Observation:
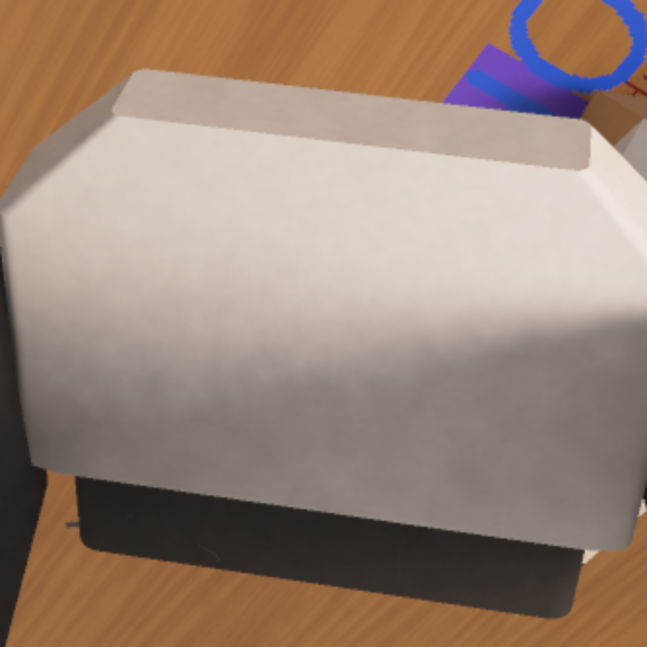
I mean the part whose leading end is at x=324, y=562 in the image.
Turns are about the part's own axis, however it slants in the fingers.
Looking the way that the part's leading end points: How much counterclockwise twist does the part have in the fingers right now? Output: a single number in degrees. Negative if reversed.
-10
